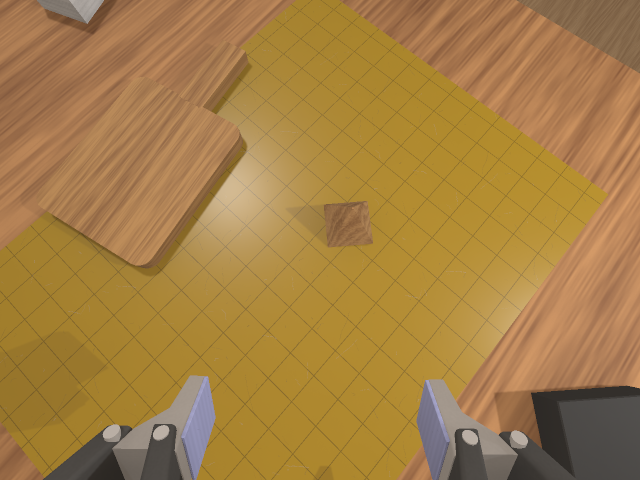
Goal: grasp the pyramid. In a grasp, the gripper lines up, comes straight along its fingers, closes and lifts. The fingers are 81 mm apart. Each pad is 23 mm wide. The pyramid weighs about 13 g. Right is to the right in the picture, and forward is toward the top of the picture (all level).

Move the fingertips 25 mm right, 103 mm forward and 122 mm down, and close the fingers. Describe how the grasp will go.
It slips out of the fingers as they lift.
